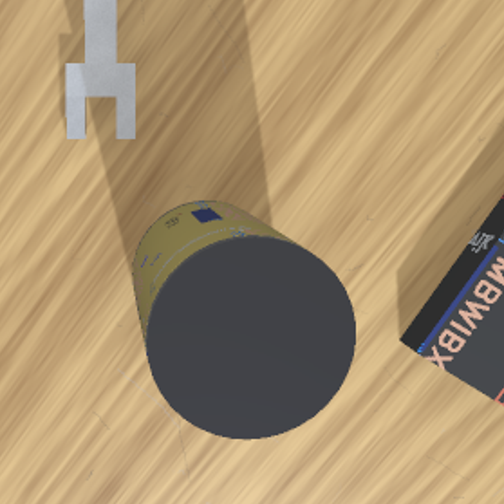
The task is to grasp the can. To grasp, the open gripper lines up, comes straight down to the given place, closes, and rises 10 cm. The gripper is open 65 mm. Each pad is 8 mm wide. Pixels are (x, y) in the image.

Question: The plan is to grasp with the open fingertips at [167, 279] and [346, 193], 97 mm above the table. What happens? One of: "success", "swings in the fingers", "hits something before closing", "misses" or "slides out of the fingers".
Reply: hits something before closing
